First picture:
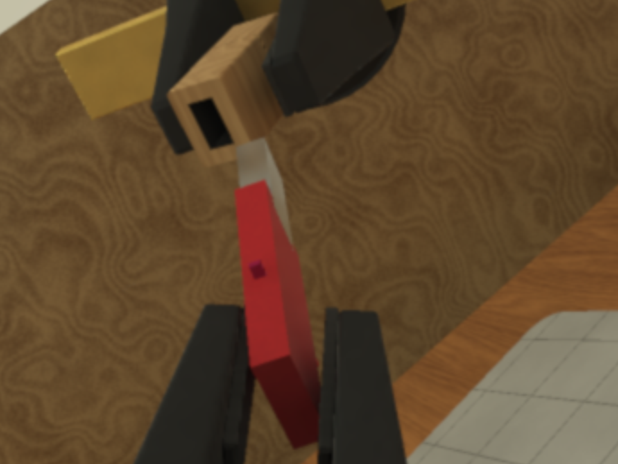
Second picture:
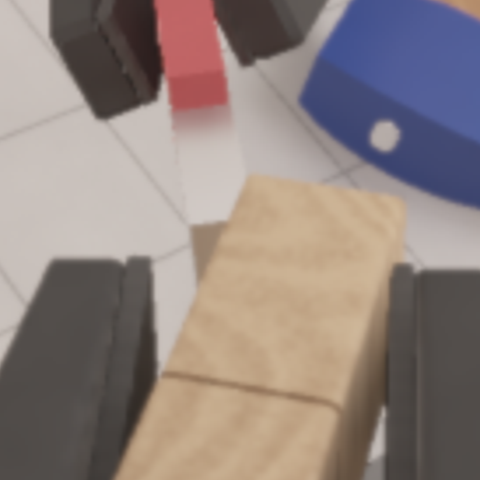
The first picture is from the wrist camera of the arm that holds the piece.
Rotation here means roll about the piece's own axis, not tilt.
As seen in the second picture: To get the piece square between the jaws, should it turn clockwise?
no

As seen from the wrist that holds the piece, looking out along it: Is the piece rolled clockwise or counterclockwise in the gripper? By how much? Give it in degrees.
19° counterclockwise

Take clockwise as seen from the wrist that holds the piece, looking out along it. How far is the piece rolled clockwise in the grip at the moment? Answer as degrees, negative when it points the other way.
-19
